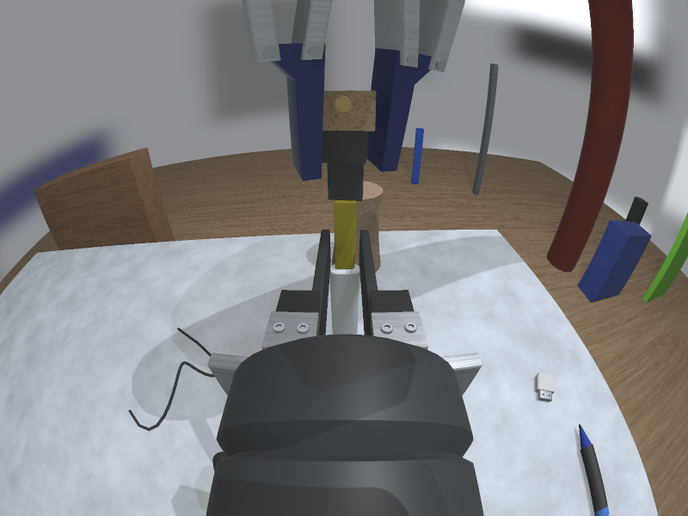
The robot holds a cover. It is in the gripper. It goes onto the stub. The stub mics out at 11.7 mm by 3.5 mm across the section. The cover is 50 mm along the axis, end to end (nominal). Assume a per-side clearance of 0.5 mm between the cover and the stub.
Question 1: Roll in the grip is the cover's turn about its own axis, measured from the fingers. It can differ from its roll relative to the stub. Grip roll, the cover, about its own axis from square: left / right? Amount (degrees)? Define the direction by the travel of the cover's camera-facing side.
left, 27.8°

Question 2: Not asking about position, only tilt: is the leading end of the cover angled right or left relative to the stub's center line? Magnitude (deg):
right, 0.1°

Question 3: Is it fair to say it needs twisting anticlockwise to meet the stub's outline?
Yes

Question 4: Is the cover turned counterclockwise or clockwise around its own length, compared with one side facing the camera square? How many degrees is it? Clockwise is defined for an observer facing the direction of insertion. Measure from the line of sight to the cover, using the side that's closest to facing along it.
clockwise, 6.3°

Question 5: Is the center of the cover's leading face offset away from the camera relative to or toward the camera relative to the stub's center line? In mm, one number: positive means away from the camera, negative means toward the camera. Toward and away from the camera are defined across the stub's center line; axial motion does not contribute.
-5.5

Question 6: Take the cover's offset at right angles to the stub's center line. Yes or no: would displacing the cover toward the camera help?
No

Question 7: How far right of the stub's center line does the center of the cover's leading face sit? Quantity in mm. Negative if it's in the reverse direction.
0.5
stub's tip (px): (344, 200)
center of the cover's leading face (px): (345, 197)
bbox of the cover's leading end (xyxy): [327, 194, 363, 201]
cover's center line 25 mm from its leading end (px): (345, 146)
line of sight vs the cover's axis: 70.3°
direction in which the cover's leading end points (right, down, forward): [0.00, 0.85, 0.52]
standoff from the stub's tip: 3.7 mm
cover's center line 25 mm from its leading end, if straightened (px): (346, 147)
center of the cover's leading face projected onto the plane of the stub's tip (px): (345, 204)
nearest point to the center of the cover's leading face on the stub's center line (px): (344, 193)
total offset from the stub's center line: 5.6 mm
